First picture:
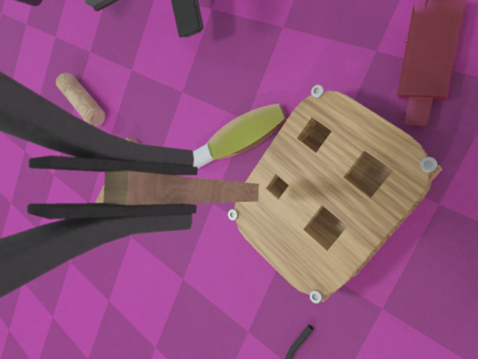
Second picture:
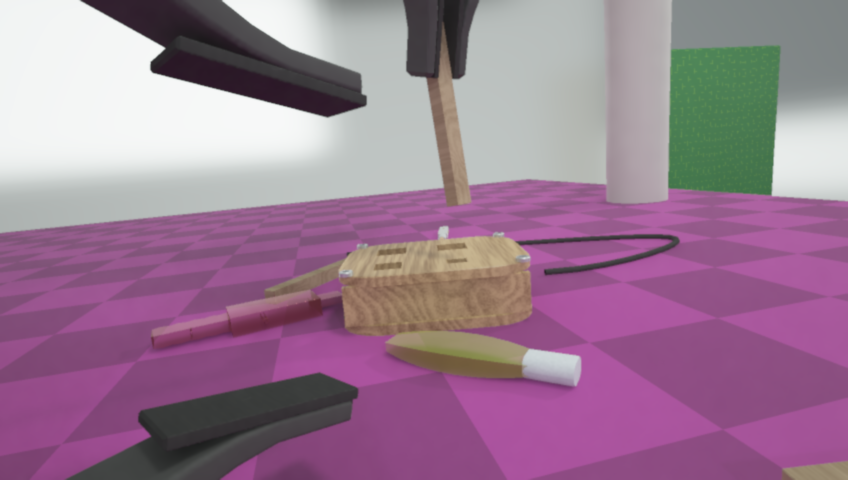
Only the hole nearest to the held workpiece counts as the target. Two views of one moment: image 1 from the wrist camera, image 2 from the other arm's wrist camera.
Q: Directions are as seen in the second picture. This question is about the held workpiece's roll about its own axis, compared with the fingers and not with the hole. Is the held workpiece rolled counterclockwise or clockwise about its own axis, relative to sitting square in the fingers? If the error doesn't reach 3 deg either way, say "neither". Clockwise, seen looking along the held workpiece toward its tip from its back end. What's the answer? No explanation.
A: neither
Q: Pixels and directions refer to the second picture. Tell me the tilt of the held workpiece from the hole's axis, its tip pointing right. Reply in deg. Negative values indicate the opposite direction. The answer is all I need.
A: +5
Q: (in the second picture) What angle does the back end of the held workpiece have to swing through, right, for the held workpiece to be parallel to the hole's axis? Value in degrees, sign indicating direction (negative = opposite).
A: +5
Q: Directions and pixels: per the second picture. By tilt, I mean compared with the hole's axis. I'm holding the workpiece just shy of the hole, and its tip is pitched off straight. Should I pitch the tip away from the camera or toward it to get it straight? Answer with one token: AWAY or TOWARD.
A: AWAY
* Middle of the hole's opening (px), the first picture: [277, 186]
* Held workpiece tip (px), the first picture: [250, 192]
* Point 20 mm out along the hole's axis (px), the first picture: [257, 185]
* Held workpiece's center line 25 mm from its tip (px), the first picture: [224, 191]
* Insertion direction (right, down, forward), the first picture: [0.52, 0.03, 0.86]
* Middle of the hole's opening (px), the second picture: [456, 260]
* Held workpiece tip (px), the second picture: [459, 204]
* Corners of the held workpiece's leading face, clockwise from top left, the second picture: [446, 206], [460, 204], [471, 202], [458, 205]
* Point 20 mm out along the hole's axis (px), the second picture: [453, 215]
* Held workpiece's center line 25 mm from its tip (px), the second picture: [450, 147]
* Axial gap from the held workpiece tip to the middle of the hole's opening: 24.3 mm
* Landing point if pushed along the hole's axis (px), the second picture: [462, 259]
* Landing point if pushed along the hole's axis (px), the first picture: [275, 192]
